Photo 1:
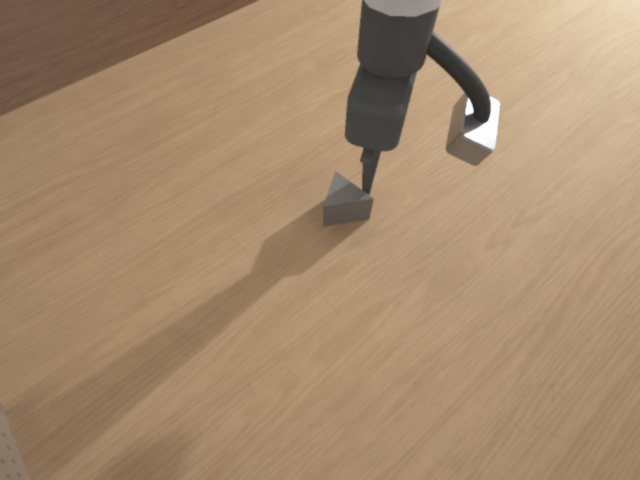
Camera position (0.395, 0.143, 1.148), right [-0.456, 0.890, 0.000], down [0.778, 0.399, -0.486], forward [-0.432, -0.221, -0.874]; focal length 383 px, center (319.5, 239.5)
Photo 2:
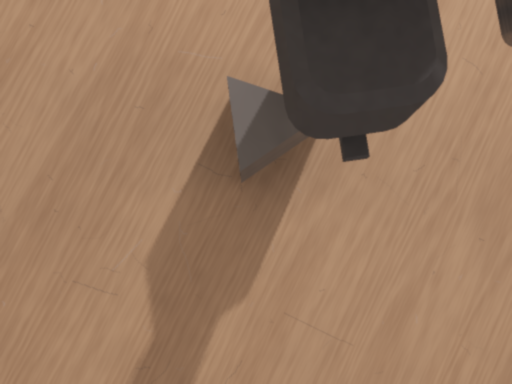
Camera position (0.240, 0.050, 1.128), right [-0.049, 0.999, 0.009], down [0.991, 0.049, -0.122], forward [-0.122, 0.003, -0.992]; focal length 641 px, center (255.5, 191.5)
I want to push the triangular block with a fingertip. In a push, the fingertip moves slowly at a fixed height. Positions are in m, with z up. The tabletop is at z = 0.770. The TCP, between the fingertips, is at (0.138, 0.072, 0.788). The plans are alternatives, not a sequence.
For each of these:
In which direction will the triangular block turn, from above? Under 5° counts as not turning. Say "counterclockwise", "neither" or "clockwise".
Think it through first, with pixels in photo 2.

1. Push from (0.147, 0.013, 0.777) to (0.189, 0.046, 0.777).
Center of mass: (264, 128)
Path: (192, 101) to (247, 179)
Looking along the push, its line passes 0.022 m right of the center of mass.
Pushing on the right turns it counterclockwise.
Answer: counterclockwise

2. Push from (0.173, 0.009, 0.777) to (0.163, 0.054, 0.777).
Center of mass: (264, 128)
Path: (182, 145) to (264, 133)
The line of the push goes through the center of mass.
That leaves almost no lever to turn it.
Answer: neither

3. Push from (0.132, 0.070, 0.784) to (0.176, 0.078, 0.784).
Center of mass: (264, 128)
Path: (295, 76) to (307, 155)
Looking along the push, its line passes 0.022 m left of the center of mass.
Pushing on the left turns it clockwise.
Answer: clockwise
